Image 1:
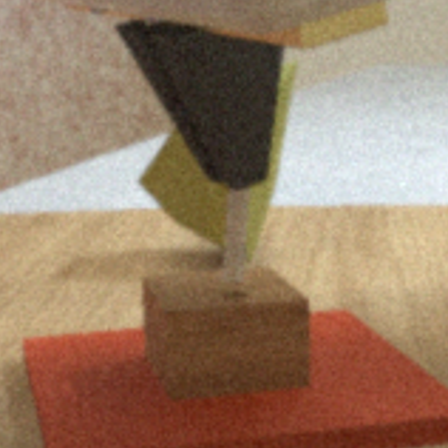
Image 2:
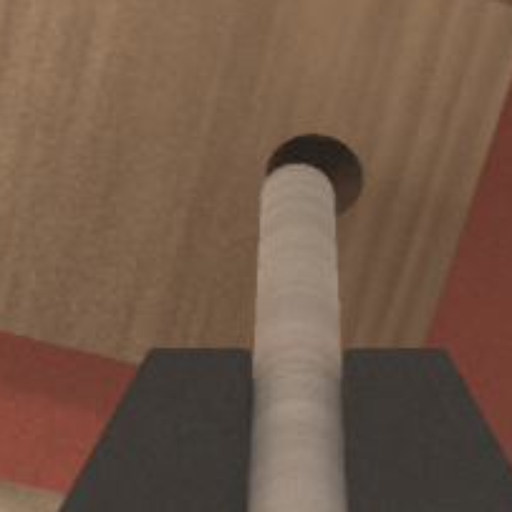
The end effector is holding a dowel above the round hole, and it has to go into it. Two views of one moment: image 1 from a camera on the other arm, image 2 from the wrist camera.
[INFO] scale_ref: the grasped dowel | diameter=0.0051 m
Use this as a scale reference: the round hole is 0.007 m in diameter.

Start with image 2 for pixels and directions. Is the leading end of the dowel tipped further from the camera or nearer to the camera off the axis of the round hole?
Further

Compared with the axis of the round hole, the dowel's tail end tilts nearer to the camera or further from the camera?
Nearer

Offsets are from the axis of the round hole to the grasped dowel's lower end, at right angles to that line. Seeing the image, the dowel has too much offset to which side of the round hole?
The left

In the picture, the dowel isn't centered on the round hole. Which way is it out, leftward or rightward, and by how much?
Leftward, 1.0 mm
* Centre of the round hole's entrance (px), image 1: [234, 294]
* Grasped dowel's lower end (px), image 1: [232, 281]
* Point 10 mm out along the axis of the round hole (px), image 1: [232, 255]
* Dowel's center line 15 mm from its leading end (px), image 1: [237, 223]
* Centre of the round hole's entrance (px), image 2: [314, 177]
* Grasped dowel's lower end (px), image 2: [297, 195]
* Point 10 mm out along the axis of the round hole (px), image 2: [305, 250]
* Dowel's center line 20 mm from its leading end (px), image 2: [297, 335]
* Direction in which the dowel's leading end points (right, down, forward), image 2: [0.00, -0.32, 0.95]
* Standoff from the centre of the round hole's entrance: 3.2 mm
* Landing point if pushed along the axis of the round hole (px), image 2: [300, 173]
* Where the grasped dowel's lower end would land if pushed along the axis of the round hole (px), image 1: [233, 294]
